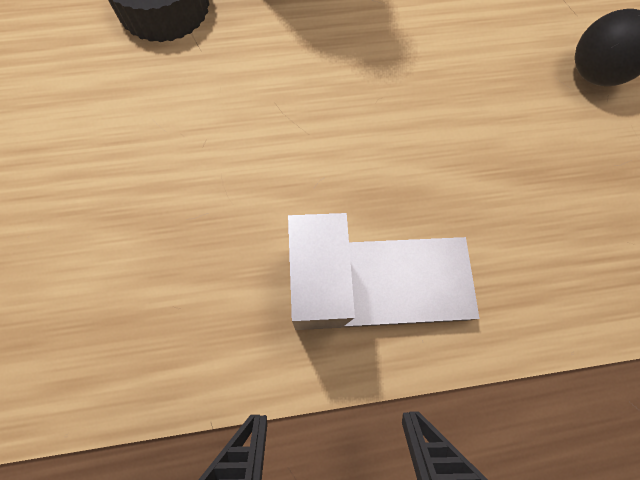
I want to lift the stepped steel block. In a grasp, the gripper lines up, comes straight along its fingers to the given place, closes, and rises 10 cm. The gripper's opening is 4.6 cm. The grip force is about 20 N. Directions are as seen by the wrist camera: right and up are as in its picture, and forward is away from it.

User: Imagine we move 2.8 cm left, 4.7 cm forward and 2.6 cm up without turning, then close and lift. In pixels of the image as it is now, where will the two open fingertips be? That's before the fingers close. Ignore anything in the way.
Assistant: (219, 316) and (320, 315)

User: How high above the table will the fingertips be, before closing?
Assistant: 1.5 cm

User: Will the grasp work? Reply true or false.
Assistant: false
